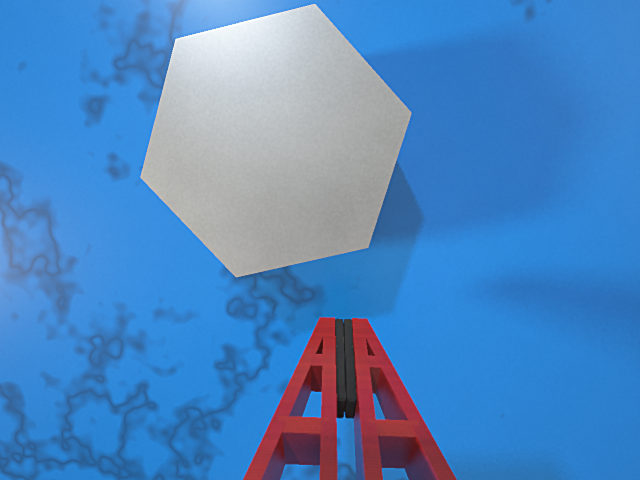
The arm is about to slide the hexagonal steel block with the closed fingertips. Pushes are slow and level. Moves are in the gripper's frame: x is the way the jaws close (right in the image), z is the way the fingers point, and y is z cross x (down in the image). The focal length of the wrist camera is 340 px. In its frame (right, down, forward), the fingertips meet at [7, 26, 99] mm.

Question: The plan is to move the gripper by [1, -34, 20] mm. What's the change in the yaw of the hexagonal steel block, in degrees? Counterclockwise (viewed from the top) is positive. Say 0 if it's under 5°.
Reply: 17

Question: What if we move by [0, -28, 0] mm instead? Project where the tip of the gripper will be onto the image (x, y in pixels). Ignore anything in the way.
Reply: [348, 253]
